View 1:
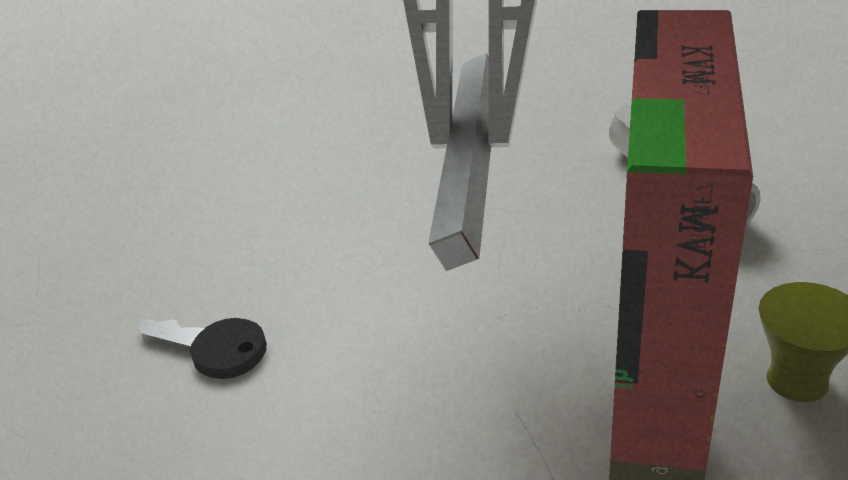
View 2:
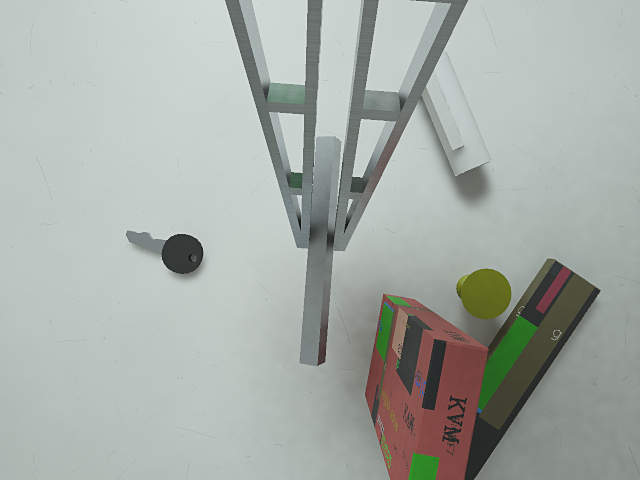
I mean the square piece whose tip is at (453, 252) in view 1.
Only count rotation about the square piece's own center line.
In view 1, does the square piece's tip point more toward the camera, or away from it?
toward
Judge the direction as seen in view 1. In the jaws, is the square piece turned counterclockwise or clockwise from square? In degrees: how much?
counterclockwise, 24°
